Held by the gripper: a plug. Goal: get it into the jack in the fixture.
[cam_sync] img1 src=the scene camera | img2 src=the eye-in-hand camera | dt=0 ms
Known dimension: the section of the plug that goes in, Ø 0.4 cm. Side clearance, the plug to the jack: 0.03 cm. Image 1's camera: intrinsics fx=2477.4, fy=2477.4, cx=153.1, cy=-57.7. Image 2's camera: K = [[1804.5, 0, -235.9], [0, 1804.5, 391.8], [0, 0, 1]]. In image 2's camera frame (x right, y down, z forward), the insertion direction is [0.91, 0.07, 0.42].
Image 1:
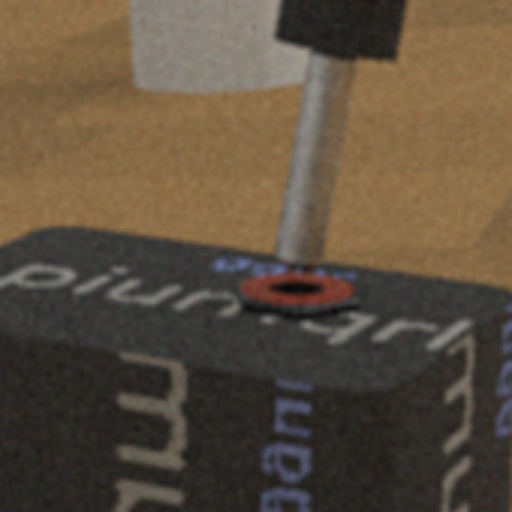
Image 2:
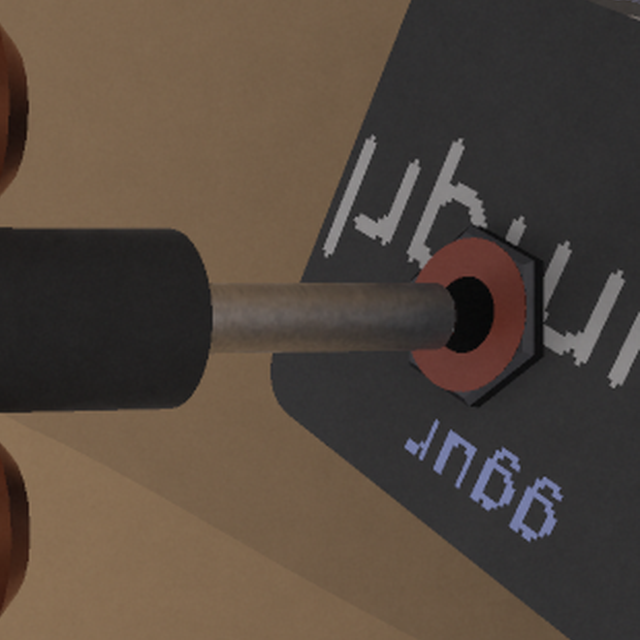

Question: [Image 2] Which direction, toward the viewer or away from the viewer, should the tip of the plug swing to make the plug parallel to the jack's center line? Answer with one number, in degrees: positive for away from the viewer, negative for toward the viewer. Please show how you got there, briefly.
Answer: Tip at (442, 316)
20 mm back along its center line: (134, 319)
If it were straight, that would be at (166, 285)
The difference has a component of 32.4 px away from the viewer
At about 10.93 px/mm, that's 32.4 / 10.93 = 3.0 mm
Its tail end leans asin(3.0 / 20) = 9° that way, so its tip points toward the viewer
So: 9
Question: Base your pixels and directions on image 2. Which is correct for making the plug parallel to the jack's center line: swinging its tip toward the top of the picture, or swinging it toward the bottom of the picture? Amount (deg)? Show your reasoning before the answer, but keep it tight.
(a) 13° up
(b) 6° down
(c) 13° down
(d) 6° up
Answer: Tip at (442, 316)
20 mm back along its center line: (134, 319)
If it were straight, that would be at (166, 285)
The difference has a component of 37.8 px toward the bottom of the picture
At about 18.12 px/mm, that's 37.8 / 18.12 = 2.1 mm
Its tail end leans asin(2.1 / 20) = 6° that way, so its tip points toward the top of the picture
So: b
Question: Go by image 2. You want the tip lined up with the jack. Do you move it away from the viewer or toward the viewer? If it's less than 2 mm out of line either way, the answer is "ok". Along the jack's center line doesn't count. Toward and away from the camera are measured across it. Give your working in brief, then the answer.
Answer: Image 2: tip at (442, 316), jack at (464, 314)
Image 1: tip at (296, 266), jack at (296, 288)
Let g be the gap along the axis, d the offset away from image 2's camera, and s the offset downward in image 2
s ≈ 0.2 mm
In image 2 it looks 1.2 mm out along the axis: 0.7 g + 0.71 d = 1.2
In image 1 it looks -0.1 mm across the axis (right is positive): 1.0 d + 0.07 s = -0.1
Solving: g = 1.8 mm, d = -0.1 mm
So: ok
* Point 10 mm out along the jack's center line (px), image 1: (299, 168)
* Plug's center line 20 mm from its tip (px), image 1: (339, 25)
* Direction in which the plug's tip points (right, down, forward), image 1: [-0.17, 0.98, 0.05]
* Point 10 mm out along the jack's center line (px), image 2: (334, 300)
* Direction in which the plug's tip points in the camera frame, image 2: [0.96, -0.02, 0.27]
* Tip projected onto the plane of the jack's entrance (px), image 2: (465, 318)
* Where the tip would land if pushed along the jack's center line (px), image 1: (296, 287)
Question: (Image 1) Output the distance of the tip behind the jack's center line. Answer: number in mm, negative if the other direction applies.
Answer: 0.2
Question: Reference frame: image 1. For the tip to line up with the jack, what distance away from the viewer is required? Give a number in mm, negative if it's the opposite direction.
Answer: -0.2
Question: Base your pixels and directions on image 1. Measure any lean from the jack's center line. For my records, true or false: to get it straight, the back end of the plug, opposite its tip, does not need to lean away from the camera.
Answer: True
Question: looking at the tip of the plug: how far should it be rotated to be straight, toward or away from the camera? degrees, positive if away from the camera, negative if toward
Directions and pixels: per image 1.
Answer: +5°
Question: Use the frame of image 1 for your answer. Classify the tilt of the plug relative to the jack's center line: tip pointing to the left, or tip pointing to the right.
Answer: Left
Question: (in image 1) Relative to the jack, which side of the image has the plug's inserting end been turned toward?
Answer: Left
